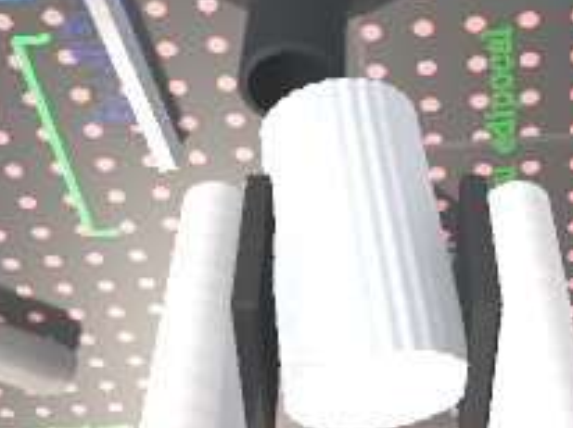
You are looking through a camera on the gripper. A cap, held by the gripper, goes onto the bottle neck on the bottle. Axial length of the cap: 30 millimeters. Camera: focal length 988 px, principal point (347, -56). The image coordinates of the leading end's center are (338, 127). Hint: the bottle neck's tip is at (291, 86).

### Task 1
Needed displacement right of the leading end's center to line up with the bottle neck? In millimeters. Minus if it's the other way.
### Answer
-5.6
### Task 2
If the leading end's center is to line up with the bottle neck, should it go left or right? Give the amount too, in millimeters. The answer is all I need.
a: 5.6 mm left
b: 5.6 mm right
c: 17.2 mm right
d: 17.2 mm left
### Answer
a
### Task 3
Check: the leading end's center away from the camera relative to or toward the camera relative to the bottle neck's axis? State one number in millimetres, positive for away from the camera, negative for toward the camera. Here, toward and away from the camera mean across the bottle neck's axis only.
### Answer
2.1
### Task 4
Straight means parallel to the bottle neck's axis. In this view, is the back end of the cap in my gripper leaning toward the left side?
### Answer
No
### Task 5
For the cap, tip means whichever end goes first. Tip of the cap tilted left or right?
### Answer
Left
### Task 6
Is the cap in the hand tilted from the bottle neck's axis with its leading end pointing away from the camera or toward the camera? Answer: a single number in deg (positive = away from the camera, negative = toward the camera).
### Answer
-9
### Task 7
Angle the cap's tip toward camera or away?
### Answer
away
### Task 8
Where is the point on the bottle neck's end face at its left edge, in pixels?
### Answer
(237, 83)
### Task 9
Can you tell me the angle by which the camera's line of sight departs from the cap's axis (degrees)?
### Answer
54 degrees
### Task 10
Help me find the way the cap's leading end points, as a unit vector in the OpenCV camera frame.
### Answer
[-0.13, -0.68, 0.72]
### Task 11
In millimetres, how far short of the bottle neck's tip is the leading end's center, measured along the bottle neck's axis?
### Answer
4.0 mm
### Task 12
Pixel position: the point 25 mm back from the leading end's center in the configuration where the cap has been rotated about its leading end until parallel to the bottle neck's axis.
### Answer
(333, 321)
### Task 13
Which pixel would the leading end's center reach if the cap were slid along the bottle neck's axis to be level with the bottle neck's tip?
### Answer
(339, 102)
